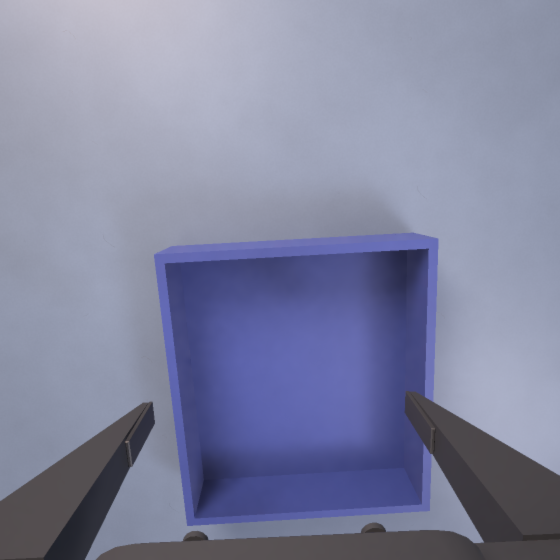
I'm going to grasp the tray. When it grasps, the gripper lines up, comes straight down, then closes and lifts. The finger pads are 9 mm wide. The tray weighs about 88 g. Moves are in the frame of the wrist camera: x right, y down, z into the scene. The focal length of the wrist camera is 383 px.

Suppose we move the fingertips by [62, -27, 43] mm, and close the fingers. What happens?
It's held firmly, and lifts cleanly.

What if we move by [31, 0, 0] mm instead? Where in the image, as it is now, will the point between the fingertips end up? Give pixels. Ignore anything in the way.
[359, 406]

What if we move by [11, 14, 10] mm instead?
[305, 431]

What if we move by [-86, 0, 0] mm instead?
[57, 406]

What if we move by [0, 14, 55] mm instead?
[279, 398]

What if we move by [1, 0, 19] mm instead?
[282, 392]

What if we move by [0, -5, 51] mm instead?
[279, 365]

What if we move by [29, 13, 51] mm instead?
[335, 398]
